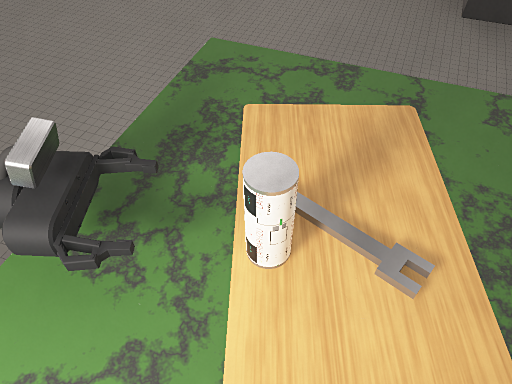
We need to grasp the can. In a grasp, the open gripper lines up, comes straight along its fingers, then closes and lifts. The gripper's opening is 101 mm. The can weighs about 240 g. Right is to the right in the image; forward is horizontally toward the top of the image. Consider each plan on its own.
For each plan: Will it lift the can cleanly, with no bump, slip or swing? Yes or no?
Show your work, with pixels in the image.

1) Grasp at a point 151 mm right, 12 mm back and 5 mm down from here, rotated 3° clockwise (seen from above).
Open fingertips: (283, 255) and (288, 180)
Their height above the table: 68 mm
Way in: clear.
The fingers overlap it by 44 mm from their tips.
Width at the pads: 51 mm
Once gripped, the pads press on it about 5° from head-on.
Weight: about 240 g
Center of mass: (269, 214)
The pads can hold that.
Answer: Yes

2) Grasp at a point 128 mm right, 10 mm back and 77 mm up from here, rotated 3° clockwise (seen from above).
Open fingertips: (260, 200) and (270, 122)
Their height above the table: 149 mm
Way in: clear.
Between the pads: nothing. They close 9 mm to the side of it.
Answer: No

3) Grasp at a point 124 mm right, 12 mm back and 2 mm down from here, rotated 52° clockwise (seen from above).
Open fingertips: (220, 236) and (298, 192)
Their height above the table: 70 mm
Way in: clear.
The fingers overlap it by 22 mm from their tips.
Width at the pads: 51 mm
Once gripped, the pads press on it about 15° from head-on.
Weight: about 240 g
Center of mass: (269, 214)
The pads can hold that.
Answer: Yes

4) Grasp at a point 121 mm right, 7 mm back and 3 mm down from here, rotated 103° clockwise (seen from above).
Open fingertips: (214, 200) and (304, 221)
Their height above the table: 69 mm
Way in: clear.
The fingers overlap it by 26 mm from their tips.
Width at the pads: 52 mm
Once gripped, the pads press on it about 5° from head-on.
Weight: about 240 g
Center of mass: (269, 214)
The pads can hold that.
Answer: Yes

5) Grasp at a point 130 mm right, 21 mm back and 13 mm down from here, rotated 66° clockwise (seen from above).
Open fingertips: (221, 240) and (310, 213)
Their height above the table: 59 mm
Way in: clear.
The fingers overlap it by 35 mm from their tips.
Width at the pads: 52 mm
Once gripped, the pads press on it head-on.
Weight: about 240 g
Center of mass: (269, 214)
The pads can hold that.
Answer: Yes

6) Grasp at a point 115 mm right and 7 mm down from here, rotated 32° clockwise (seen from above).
Open fingertips: (224, 239) and (277, 179)
Their height above the table: 65 mm
Way in: clear.
The fingers overlap it by 5 mm from their tips.
They meet a corner or a slope.
That's too steep for friction to hold.
Answer: No
